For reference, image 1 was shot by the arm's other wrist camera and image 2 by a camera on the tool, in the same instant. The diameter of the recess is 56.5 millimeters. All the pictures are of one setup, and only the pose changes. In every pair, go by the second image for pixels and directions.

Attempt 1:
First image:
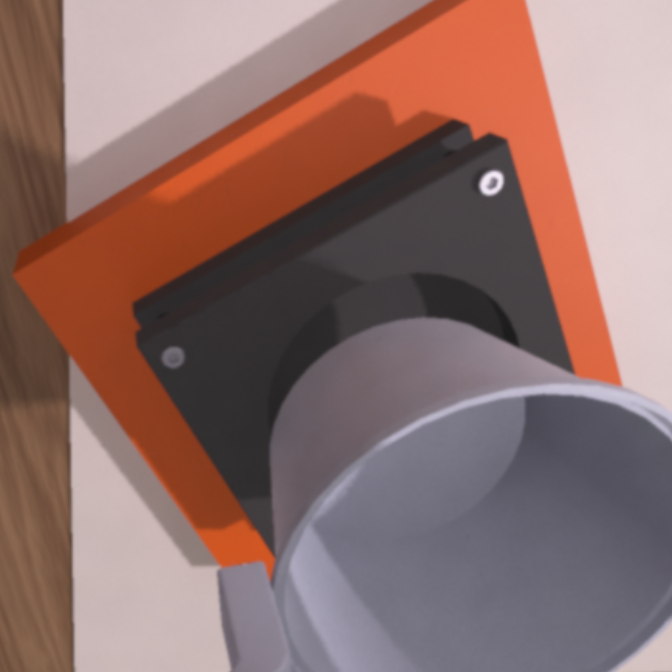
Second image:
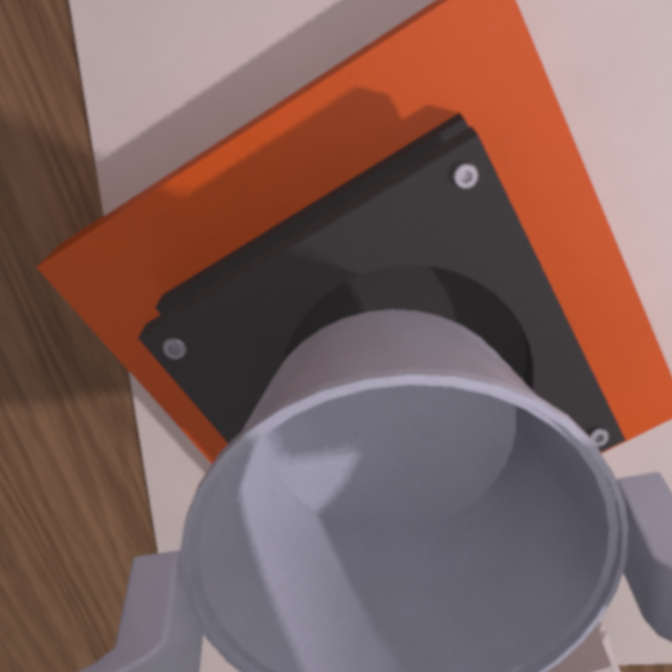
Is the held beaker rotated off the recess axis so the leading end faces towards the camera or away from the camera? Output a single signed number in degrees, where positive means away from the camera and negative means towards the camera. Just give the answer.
0

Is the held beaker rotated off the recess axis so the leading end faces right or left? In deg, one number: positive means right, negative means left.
0

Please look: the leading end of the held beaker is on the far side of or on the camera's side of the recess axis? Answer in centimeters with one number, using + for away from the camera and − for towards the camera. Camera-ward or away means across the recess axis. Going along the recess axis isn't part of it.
0.0

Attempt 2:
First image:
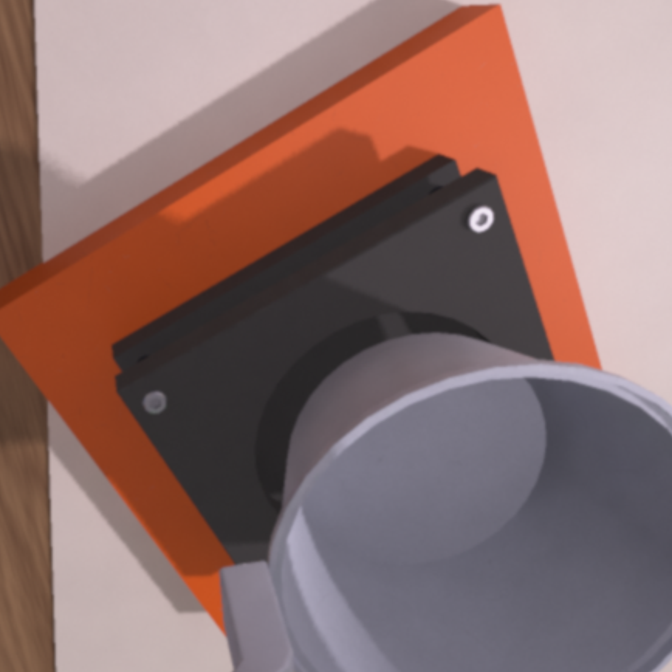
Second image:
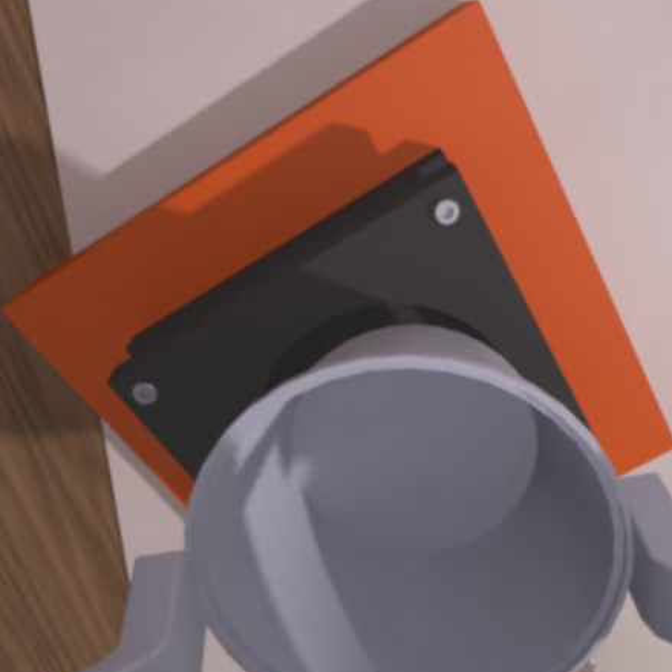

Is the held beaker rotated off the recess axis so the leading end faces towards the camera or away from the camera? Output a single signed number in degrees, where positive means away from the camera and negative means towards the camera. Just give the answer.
6

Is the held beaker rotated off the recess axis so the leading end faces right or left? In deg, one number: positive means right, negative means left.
7

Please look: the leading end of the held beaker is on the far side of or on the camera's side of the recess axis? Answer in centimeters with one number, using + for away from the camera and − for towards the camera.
0.1

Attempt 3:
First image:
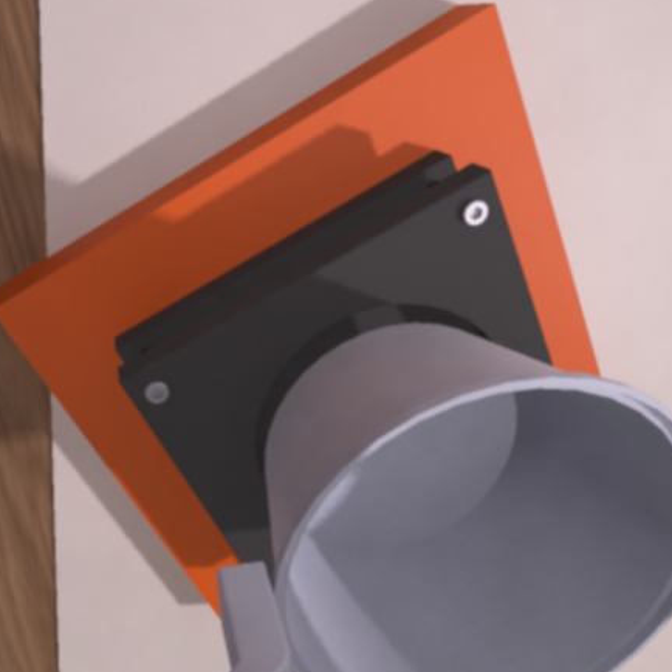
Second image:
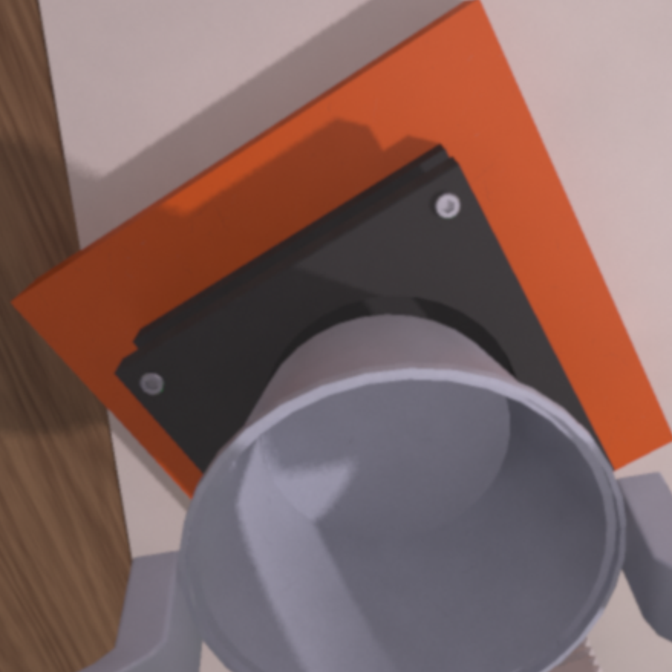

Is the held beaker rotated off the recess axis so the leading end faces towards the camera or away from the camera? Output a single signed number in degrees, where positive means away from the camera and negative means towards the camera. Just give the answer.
0

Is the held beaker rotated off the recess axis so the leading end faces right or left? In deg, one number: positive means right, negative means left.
0

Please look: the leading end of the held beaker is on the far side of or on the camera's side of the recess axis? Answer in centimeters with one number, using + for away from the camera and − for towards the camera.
-0.2

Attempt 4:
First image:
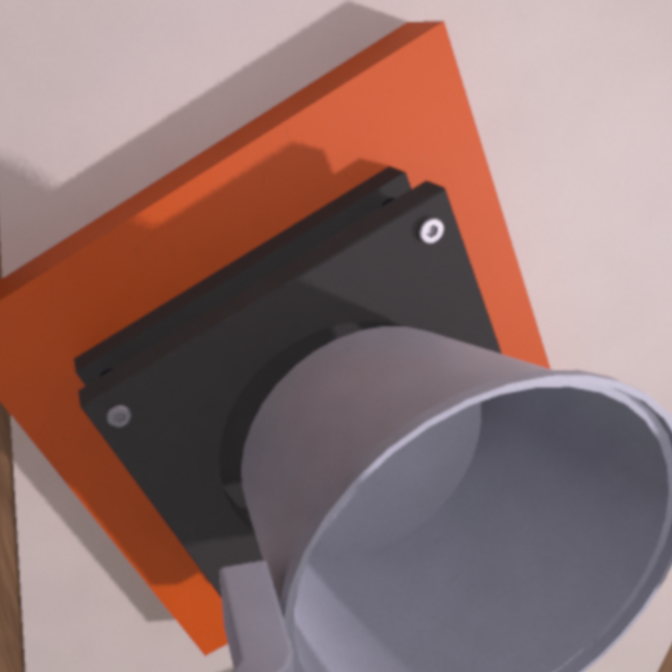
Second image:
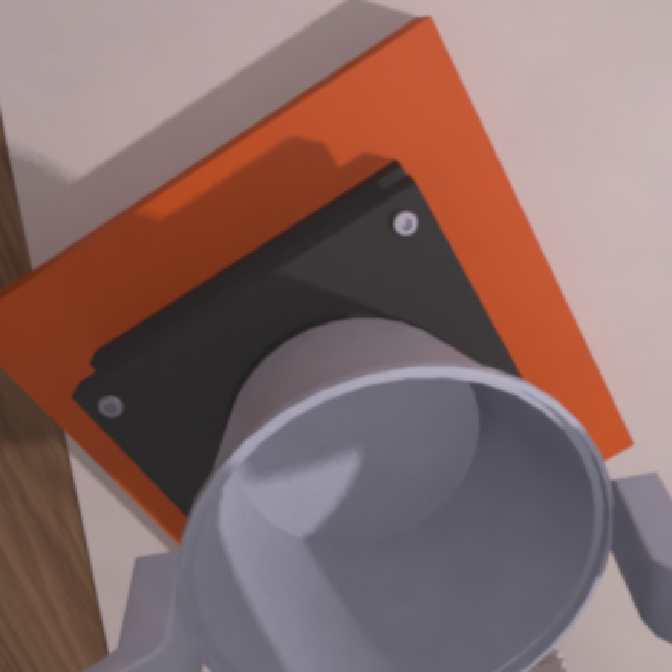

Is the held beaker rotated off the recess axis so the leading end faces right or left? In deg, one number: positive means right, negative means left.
-5

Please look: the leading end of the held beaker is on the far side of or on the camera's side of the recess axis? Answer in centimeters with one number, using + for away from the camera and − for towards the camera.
-0.4
